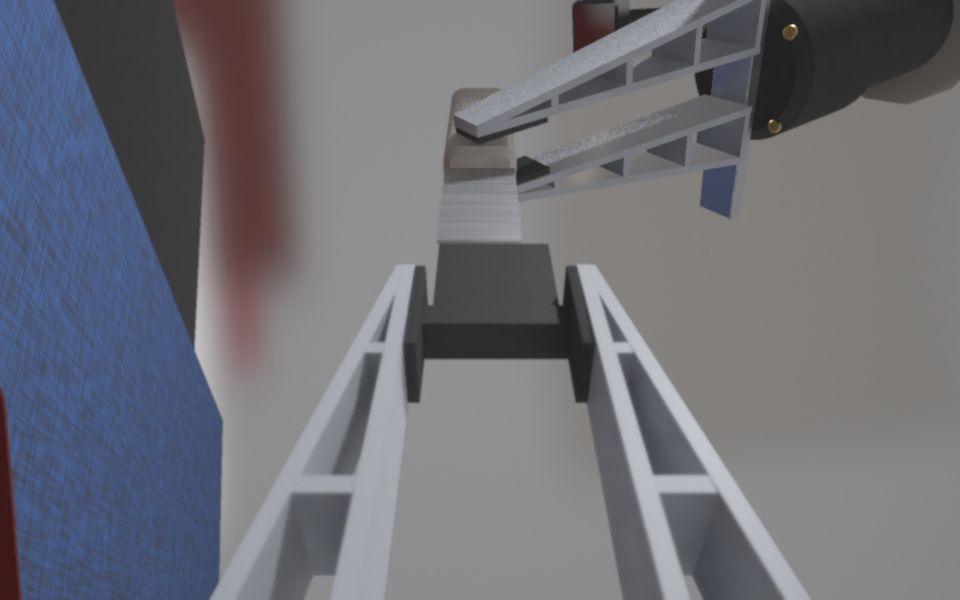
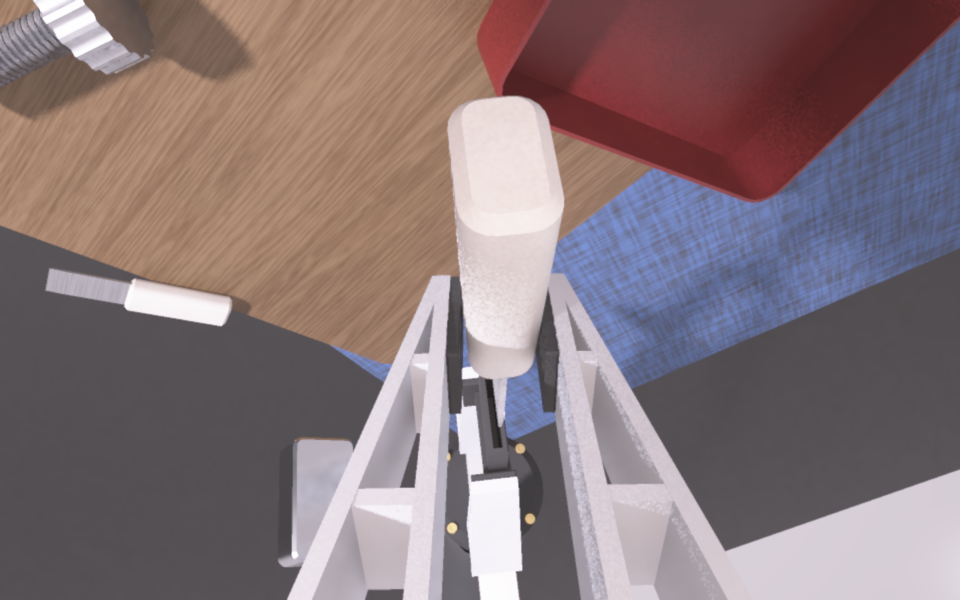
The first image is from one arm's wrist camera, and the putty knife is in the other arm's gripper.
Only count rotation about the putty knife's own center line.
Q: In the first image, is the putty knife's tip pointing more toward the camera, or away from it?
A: toward
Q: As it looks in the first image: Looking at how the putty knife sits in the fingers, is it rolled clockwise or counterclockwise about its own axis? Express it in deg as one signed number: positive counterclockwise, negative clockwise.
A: -6
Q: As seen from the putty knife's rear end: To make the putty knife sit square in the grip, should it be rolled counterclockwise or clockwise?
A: clockwise
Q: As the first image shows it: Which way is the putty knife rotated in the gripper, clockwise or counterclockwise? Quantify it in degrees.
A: 6 deg clockwise
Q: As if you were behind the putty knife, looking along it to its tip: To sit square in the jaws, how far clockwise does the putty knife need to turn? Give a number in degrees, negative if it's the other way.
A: 6
